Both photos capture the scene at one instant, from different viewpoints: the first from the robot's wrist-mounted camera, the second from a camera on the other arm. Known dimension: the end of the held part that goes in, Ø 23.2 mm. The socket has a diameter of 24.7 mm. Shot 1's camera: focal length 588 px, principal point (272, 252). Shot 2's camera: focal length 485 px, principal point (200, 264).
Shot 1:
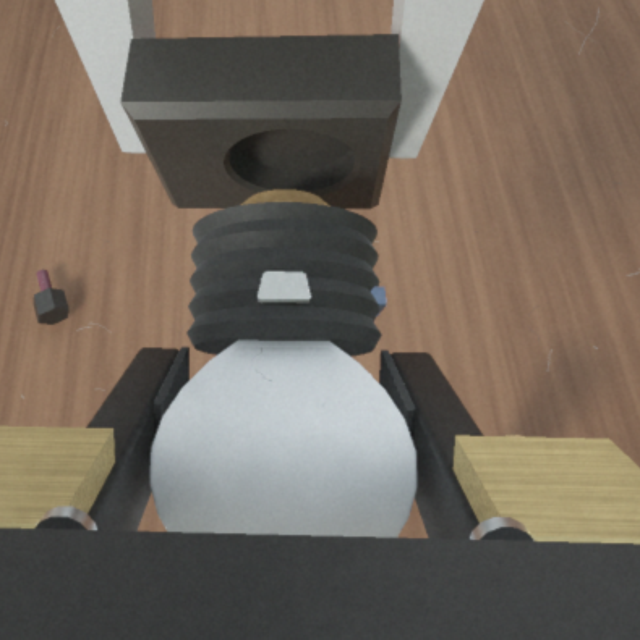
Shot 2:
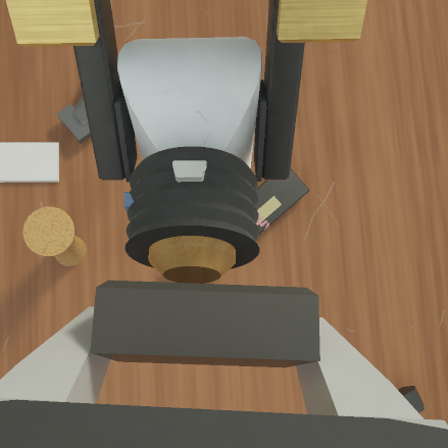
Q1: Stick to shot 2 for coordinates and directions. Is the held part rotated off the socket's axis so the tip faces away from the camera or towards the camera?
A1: Towards

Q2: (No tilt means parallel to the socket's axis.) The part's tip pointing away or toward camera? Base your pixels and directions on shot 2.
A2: toward

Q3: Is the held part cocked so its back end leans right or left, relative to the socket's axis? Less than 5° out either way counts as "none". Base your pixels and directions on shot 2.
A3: none

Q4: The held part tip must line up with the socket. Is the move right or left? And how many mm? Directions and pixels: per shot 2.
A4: Left, 1 mm

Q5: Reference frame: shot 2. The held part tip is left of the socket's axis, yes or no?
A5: No

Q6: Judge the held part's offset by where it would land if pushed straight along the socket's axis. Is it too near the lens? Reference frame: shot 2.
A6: No

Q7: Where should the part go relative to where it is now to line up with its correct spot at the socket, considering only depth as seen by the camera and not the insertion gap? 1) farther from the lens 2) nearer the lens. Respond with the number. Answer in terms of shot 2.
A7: 2
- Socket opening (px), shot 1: (291, 167)
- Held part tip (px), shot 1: (284, 204)
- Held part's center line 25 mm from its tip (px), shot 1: (283, 329)
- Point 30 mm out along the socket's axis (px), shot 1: (286, 314)
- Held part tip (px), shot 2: (192, 275)
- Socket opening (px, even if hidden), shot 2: (185, 296)
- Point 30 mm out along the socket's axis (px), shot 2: (190, 185)
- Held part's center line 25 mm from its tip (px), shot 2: (193, 190)
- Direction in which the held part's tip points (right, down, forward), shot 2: [-0.01, 0.95, -0.33]
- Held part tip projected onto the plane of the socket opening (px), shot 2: (191, 299)
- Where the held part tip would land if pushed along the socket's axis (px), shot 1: (285, 176)

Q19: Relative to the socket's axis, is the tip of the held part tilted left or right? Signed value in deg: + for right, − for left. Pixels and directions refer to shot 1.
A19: -2

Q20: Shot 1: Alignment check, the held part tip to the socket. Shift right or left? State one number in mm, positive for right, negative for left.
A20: 1
